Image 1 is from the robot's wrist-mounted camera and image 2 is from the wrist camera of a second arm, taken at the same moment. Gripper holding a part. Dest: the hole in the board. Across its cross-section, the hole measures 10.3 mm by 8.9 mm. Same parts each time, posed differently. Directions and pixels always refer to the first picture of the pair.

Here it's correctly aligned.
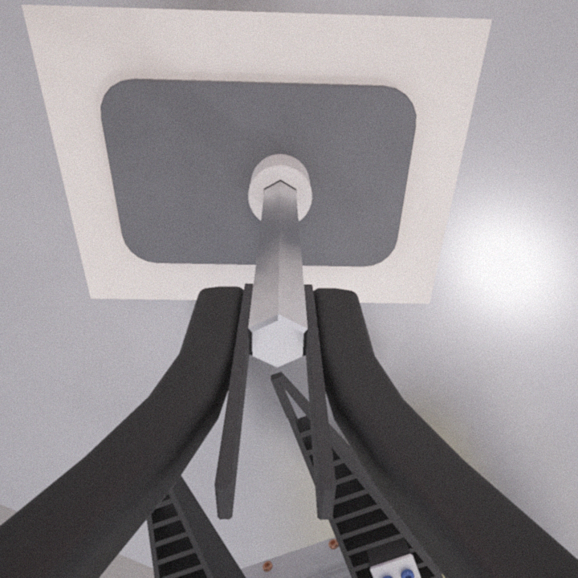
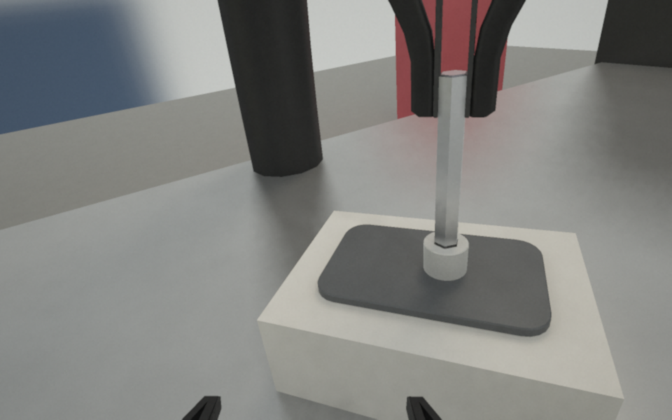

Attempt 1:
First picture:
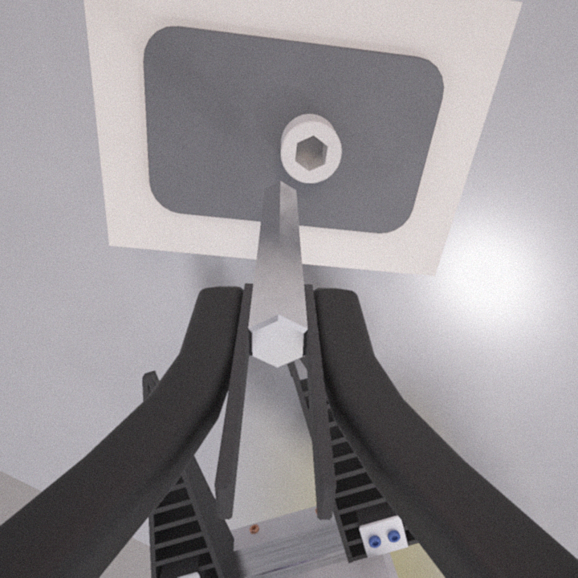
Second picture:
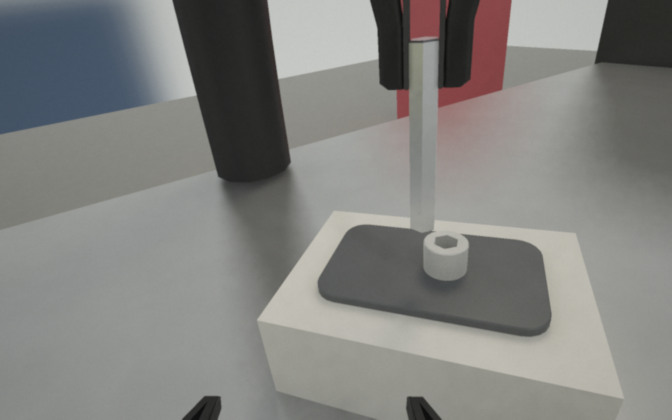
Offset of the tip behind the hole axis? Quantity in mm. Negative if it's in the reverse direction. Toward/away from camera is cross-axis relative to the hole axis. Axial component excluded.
8
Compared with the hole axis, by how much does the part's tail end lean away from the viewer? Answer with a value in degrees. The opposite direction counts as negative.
0
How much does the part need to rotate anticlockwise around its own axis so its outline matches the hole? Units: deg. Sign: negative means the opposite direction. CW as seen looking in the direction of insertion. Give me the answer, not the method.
-5
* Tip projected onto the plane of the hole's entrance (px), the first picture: (280, 184)

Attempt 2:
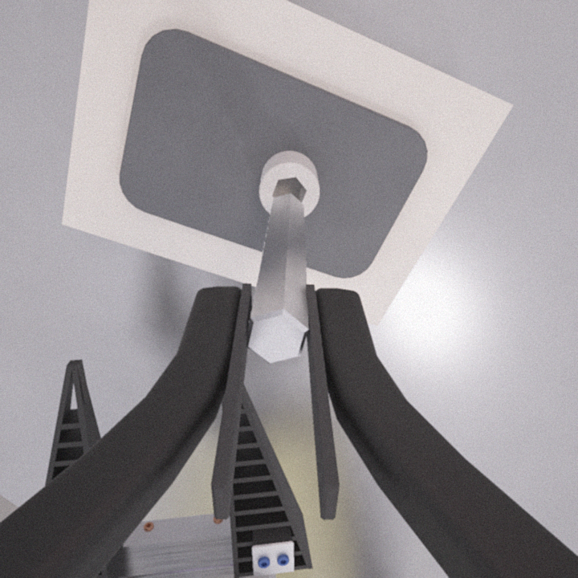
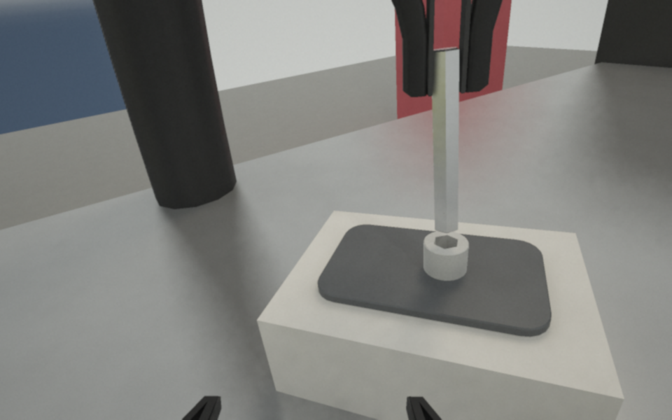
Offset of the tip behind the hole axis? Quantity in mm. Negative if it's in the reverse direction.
2
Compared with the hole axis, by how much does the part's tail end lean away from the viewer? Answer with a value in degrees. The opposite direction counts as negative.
-5
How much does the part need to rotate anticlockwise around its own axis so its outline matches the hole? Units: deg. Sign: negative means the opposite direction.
-8
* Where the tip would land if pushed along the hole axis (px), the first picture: (286, 199)

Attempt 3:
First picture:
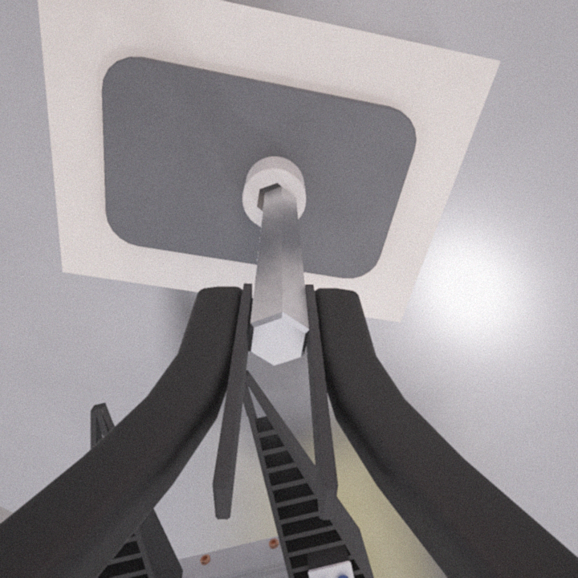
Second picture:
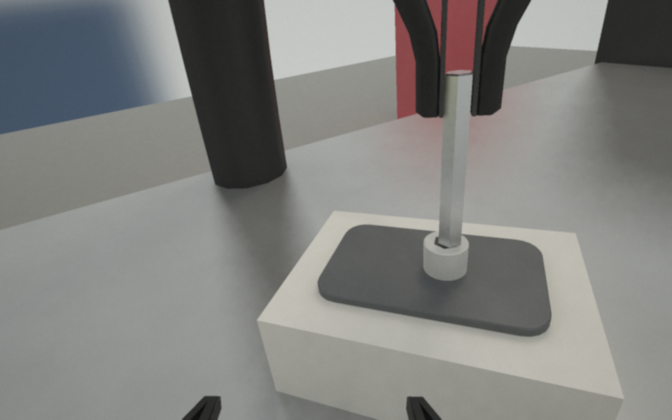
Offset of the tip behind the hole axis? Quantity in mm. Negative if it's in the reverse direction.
1
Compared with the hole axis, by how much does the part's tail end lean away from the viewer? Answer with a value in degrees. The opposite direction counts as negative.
-2
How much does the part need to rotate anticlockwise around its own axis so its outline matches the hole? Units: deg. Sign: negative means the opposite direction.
-2
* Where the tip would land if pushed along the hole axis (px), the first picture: (279, 202)

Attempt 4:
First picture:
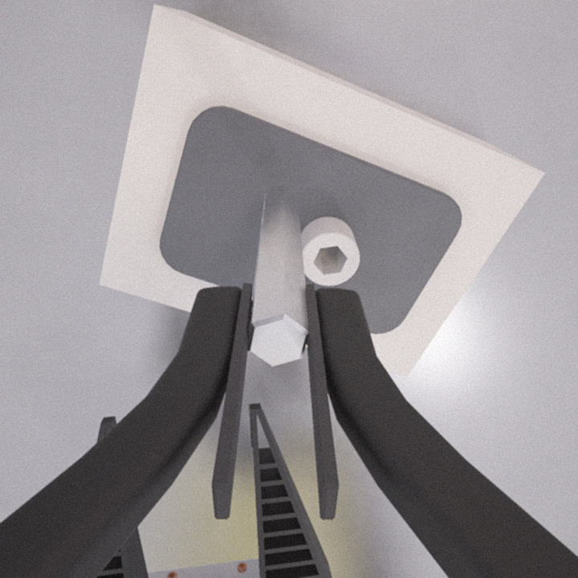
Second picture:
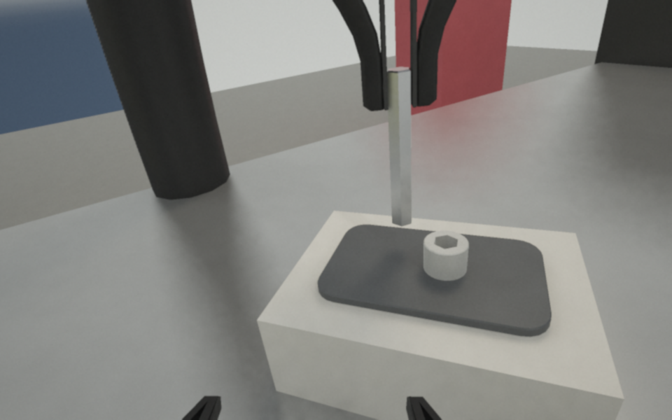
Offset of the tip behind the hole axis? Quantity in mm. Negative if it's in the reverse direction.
-20
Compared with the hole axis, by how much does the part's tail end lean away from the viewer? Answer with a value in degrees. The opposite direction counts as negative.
-1
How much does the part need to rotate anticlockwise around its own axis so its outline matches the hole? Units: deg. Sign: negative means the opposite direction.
-9
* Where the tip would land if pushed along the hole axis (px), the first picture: (280, 200)
